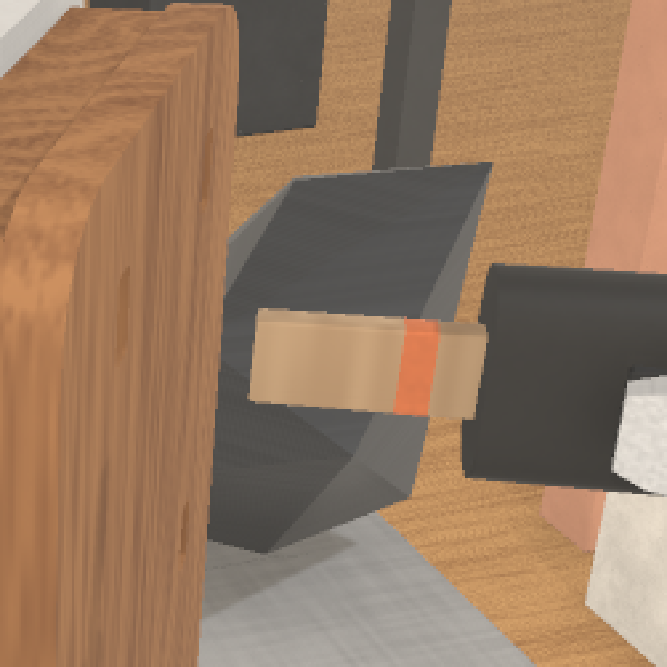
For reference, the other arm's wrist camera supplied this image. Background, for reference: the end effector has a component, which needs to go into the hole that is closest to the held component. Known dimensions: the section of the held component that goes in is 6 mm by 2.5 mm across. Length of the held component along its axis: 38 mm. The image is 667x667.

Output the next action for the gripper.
Tilt the component's rear end 2 deg toward the bottom of the picture and 8 deg nearer to the camera, pivoting on its tip. Move the component 1.6 mm toward the top of the picture. Then slide it straight in.
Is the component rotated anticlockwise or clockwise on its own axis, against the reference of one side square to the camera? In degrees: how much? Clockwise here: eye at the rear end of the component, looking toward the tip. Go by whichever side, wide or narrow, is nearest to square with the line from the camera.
24 deg anticlockwise
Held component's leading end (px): [253, 354]
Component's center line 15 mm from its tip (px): [494, 373]
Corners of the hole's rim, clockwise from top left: [130, 261], [126, 351], [115, 372], [118, 280]
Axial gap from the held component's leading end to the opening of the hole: 8.9 mm
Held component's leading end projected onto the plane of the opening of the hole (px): [119, 339]
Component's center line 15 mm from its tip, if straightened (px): [495, 382]
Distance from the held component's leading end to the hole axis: 1.6 mm
